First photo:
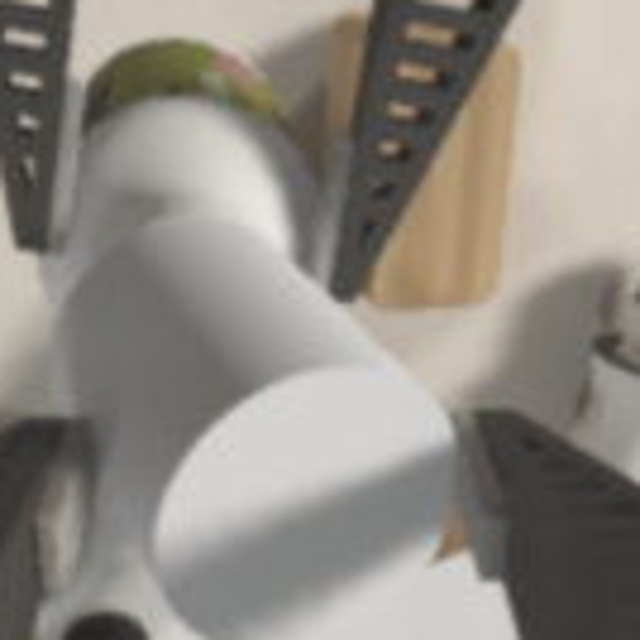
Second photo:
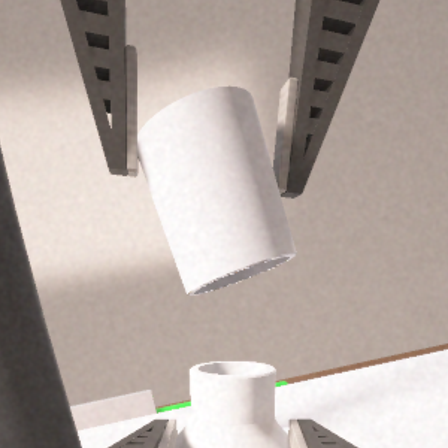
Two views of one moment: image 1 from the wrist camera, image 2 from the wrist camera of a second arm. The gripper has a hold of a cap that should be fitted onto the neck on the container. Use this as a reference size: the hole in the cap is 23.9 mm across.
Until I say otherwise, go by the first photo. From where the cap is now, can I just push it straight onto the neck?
Not yet. Tilt the cap's tail end 18° left and 8° towards the camera, pivoting on its leading end. Move the cap 1 mm right and 4 mm away from the camera. Then guide it straight on.
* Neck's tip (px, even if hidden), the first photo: [190, 315]
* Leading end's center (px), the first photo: [183, 348]
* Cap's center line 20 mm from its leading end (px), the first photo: [260, 448]
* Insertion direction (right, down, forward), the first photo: [-0.11, -0.44, 0.89]
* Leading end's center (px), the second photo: [241, 276]
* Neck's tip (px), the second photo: [232, 368]
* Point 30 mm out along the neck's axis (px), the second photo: [232, 242]
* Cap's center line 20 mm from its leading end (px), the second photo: [212, 185]
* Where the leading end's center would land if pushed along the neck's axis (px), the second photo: [240, 370]
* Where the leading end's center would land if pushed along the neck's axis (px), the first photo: [178, 280]

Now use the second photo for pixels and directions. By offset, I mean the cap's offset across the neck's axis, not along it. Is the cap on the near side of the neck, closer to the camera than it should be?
Yes

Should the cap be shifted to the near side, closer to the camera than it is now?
No
